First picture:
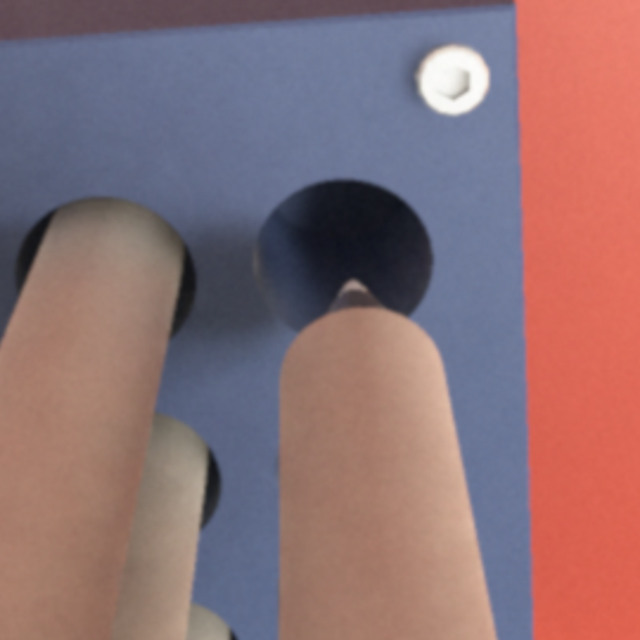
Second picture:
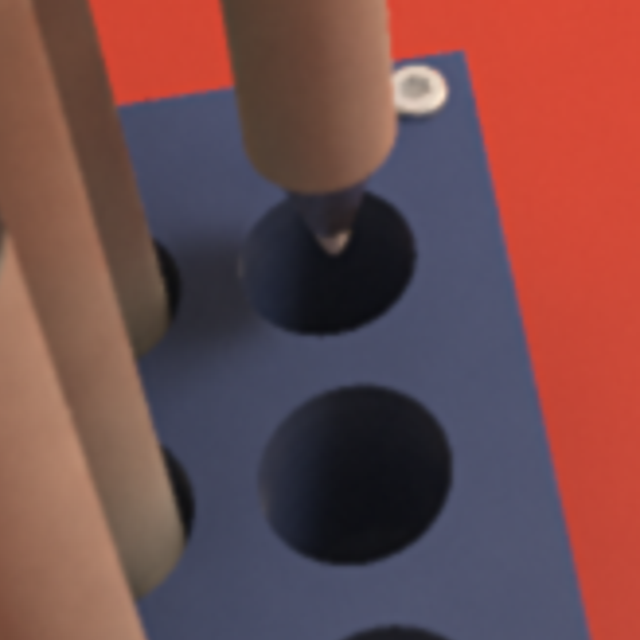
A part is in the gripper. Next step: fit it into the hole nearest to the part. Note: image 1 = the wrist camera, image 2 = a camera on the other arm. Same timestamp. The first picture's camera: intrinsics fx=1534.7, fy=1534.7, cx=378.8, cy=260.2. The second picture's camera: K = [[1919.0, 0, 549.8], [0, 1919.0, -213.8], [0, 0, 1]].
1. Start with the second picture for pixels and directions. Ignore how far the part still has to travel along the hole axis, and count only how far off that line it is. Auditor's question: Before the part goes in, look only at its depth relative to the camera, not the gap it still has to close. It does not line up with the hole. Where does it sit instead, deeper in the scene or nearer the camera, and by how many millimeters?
Nearer the camera, 1 mm

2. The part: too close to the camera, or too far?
Too close

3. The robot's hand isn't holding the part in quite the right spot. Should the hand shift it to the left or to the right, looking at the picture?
It should shift it to the left.

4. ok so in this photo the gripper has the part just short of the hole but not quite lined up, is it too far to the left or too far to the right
too far to the right

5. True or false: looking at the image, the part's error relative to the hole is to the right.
True
